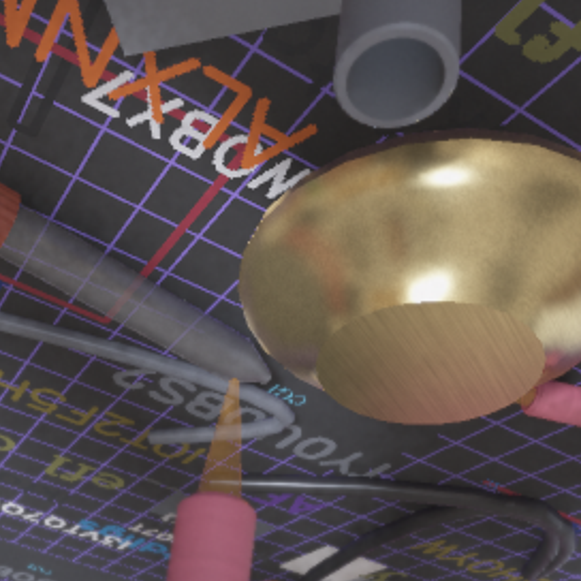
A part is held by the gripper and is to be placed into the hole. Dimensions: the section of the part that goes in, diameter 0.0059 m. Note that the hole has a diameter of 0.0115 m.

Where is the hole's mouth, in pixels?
(394, 81)

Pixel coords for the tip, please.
(234, 380)

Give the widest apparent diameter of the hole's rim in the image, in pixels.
101

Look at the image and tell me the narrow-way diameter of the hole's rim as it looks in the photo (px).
80

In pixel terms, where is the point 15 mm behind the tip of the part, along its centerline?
(220, 483)

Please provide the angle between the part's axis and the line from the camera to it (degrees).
57

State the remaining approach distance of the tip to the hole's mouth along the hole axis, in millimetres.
31.6 mm

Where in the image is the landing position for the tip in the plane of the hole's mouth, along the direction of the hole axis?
(260, 193)

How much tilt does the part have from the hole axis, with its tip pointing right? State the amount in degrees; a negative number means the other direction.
0

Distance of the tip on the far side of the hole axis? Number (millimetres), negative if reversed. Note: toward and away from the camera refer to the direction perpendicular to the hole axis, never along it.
18.8

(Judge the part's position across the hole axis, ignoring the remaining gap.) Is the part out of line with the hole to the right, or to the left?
left
